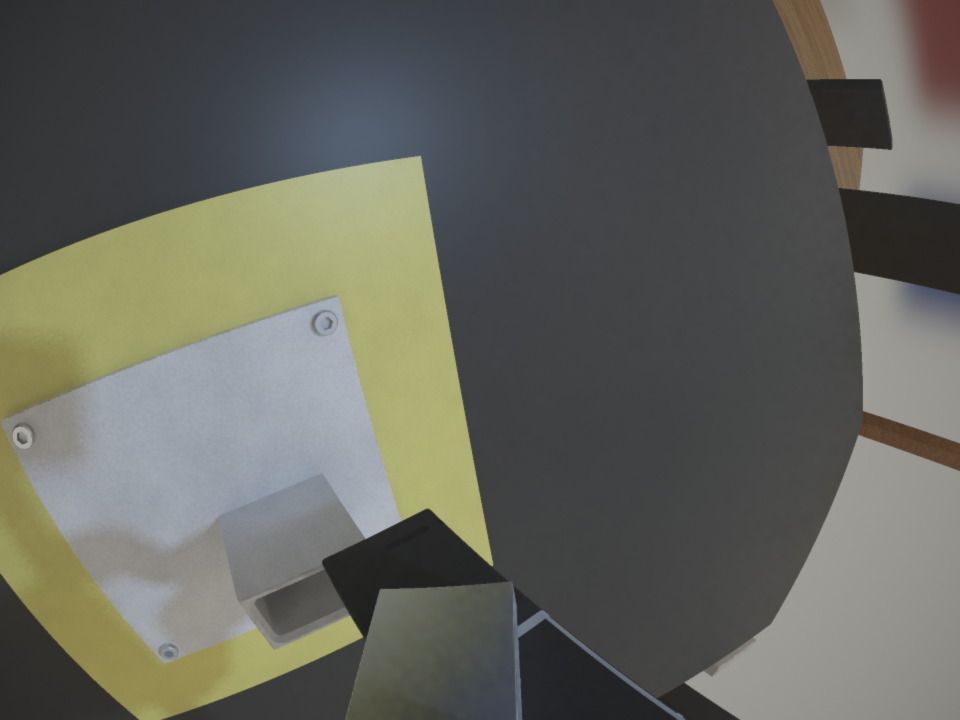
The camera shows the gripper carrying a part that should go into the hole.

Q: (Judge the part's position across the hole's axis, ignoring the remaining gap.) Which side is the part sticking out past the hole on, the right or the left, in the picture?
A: right
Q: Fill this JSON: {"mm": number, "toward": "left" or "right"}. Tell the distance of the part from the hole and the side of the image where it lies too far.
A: {"mm": 18.6, "toward": "right"}
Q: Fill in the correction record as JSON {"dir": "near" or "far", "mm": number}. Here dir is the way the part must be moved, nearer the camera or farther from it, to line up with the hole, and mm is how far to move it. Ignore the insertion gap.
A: {"dir": "far", "mm": 8.4}
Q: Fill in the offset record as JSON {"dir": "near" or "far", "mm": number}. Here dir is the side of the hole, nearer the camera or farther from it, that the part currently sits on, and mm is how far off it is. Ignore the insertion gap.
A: {"dir": "near", "mm": 8.4}
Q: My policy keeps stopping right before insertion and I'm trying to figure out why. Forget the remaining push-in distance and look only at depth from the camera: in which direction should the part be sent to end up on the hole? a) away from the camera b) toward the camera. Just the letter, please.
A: a
